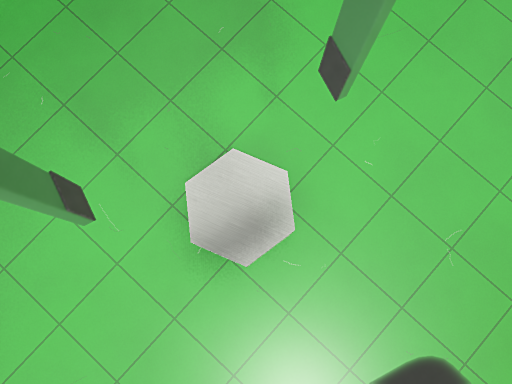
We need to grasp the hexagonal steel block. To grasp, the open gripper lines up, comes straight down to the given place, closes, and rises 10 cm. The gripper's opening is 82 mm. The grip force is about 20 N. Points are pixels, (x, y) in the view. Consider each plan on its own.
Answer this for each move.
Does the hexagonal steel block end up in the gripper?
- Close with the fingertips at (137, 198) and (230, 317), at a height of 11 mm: No.
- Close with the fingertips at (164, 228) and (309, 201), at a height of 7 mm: Yes.
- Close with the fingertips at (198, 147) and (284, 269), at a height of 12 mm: Yes.
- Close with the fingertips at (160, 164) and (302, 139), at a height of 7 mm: No.
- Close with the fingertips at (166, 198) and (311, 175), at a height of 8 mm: Yes.
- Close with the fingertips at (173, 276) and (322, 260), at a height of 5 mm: No.
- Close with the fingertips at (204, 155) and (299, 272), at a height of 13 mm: Yes.
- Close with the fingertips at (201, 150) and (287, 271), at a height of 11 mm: Yes.
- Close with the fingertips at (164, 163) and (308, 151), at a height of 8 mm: No.
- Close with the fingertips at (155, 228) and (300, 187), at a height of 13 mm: Yes.
